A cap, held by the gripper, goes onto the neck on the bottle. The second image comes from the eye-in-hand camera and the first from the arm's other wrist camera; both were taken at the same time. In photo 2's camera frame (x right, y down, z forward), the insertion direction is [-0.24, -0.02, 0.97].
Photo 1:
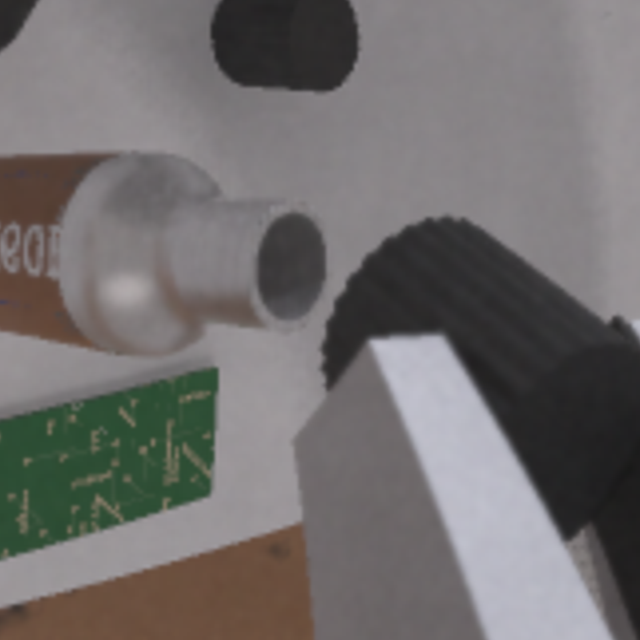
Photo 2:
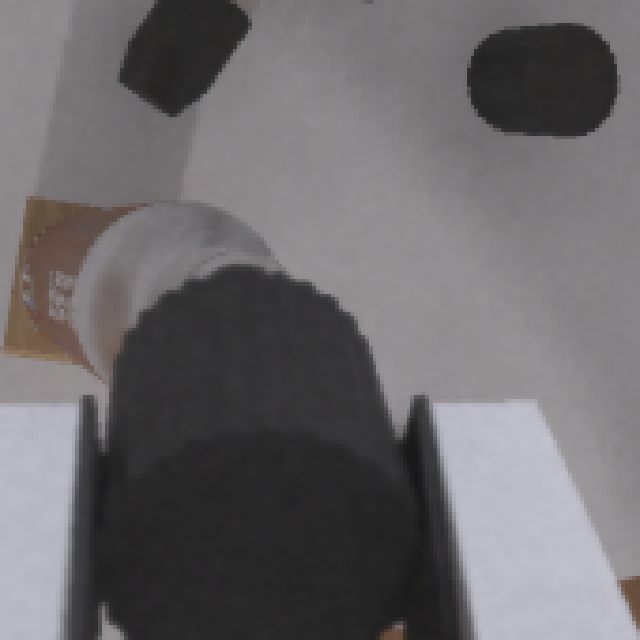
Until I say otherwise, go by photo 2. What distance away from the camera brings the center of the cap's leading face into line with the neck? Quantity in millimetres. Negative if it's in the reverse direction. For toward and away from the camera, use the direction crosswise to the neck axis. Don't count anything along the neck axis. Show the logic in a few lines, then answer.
Photo 2: leading end at (243, 388), neck at (240, 322)
Photo 1: leading end at (414, 322), neck at (292, 266)
Let g be the gap along the axis, d the offset away from photo 2's camera, and s the offset downward in photo 2
s ≈ 4.9 mm
In photo 2 it looks 1.5 mm out along the axis: 0.29 g + 0.95 d - 0.08 s = 1.5
In photo 1 it looks 11.0 mm out along the axis: 0.74 g + 0.65 d - 0.17 s = 11.0
Solving: g = 19.5 mm, d = -3.9 mm
So: 3.9
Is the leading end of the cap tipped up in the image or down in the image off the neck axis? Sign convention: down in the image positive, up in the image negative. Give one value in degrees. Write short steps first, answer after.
Leading end at (243, 388)
20 mm back along its center line: (258, 564)
If it were straight, that would be at (348, 435)
The difference has a component of 154.3 px down in the image
At about 17.85 px/mm, that's 154.3 / 17.85 = 8.6 mm
Its rear end leans asin(8.6 / 20) = 25° that way, so its leading end points up in the image
So: -25
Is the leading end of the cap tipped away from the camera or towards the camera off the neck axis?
away
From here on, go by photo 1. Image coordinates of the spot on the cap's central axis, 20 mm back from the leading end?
(558, 457)
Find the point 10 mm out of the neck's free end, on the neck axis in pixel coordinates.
(369, 273)
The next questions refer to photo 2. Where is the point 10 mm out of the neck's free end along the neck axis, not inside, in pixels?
(275, 331)
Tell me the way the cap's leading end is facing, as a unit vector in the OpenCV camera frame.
[0.00, -0.39, 0.92]
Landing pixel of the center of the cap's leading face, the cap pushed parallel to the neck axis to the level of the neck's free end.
(179, 359)
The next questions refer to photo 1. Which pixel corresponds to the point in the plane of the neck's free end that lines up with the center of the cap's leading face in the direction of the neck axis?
(252, 302)
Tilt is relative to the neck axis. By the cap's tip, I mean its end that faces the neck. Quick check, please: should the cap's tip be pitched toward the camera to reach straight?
Yes
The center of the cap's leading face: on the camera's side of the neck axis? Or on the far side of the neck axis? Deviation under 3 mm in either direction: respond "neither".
camera's side
